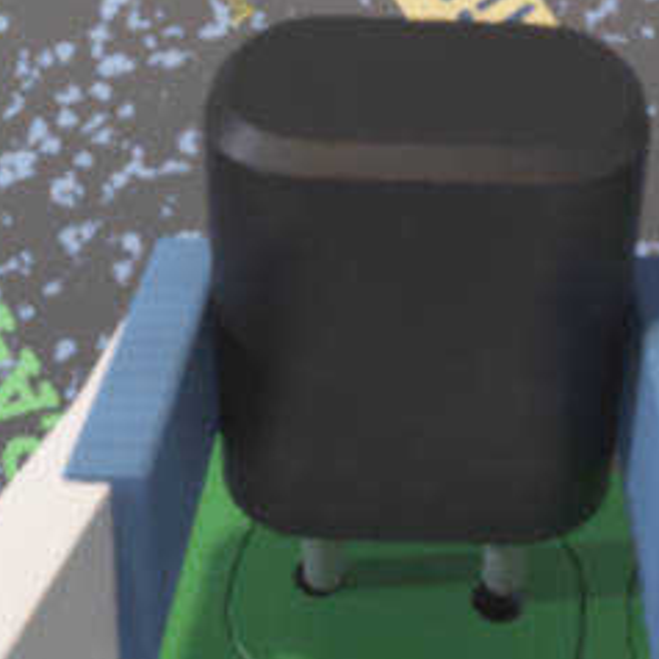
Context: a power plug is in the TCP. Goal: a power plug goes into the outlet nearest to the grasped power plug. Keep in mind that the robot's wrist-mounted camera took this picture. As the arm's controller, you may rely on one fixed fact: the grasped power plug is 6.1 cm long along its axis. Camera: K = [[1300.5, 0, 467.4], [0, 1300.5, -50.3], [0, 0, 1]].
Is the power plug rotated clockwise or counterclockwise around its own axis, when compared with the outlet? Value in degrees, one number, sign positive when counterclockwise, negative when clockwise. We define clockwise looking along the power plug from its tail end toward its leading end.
+6
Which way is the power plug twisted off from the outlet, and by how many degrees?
Counterclockwise, 6°
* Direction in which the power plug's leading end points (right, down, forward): [-0.04, 0.91, 0.42]
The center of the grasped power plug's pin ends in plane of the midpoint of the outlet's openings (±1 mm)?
Yes
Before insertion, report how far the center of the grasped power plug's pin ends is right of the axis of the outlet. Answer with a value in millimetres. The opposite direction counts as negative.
+0.5
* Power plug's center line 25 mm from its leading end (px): (419, 397)
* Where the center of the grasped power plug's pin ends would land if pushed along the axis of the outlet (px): (413, 583)
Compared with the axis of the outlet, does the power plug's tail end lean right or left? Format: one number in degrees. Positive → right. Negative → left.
-3
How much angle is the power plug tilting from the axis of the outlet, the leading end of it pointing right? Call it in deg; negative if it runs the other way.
+3
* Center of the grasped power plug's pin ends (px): (414, 577)
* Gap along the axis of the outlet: 0.8 mm
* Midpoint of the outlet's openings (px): (408, 588)
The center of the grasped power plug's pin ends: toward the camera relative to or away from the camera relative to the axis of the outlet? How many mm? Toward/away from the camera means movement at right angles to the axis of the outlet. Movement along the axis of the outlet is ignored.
Away, 0.7 mm
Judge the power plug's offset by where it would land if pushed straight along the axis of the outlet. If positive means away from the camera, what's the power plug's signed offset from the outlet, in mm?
+0.7 mm
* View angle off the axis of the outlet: 44°
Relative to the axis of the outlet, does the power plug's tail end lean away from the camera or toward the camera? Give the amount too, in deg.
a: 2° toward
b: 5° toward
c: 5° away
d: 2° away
b
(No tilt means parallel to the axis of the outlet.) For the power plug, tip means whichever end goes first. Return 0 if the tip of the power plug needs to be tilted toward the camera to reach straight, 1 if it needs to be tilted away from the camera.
0
